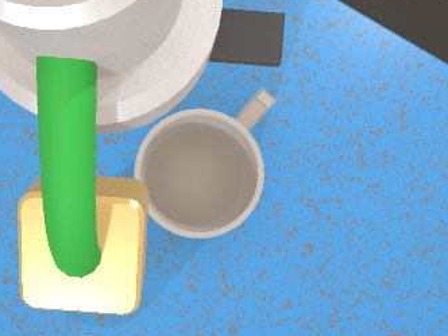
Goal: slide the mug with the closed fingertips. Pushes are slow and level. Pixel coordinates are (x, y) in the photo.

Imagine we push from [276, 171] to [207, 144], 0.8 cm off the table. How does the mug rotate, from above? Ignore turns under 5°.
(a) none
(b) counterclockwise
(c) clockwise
b
